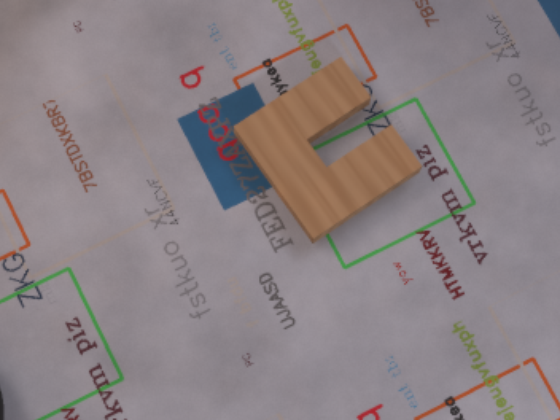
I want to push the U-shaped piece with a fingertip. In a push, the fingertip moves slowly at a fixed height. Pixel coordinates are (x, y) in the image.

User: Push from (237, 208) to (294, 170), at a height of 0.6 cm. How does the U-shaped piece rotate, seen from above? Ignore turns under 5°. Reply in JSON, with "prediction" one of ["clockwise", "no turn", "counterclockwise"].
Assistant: {"prediction": "no turn"}
